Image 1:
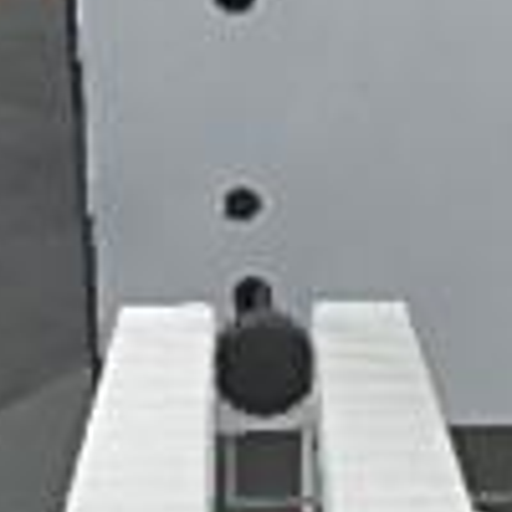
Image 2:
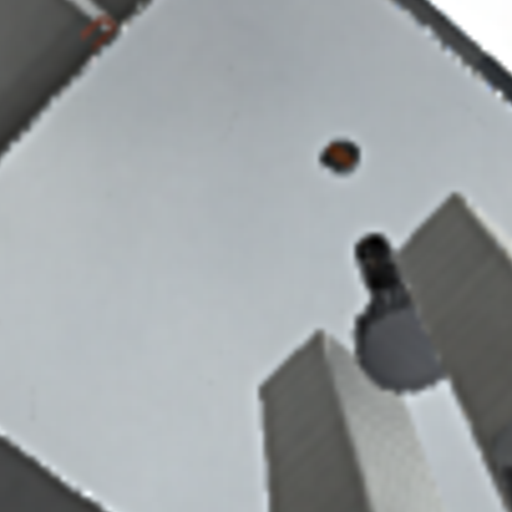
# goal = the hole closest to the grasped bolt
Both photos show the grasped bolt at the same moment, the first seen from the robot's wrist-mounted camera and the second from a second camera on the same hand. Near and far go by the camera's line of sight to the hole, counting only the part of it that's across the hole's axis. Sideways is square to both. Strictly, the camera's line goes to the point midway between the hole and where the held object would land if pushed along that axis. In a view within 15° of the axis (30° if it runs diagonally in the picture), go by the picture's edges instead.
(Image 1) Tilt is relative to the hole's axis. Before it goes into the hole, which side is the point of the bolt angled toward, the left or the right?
It's angled toward the left.

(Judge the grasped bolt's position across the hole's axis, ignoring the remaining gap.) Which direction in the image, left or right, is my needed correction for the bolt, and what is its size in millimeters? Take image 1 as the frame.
Left, 1.1 mm
